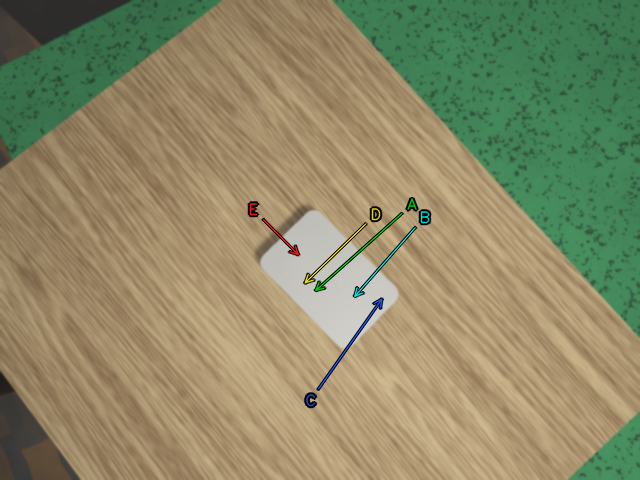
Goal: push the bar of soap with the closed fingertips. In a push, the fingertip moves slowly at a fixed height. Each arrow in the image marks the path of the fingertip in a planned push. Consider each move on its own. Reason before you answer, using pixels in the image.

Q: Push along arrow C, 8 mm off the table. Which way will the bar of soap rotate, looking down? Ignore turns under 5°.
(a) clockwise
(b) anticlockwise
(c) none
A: Center of mass: [328, 278]
Path: [318, 389] to [381, 299]
Looking along the push, its line passes 41 mm right of the center of mass.
Pushing on the right turns it counterclockwise.
Answer: b

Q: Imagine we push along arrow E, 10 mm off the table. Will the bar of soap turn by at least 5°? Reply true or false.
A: Center of mass: [328, 278]
Path: [263, 219] to [298, 254]
Looking along the push, its line passes 3 mm right of the center of mass.
That leaves almost no lever to turn it.
Answer: false
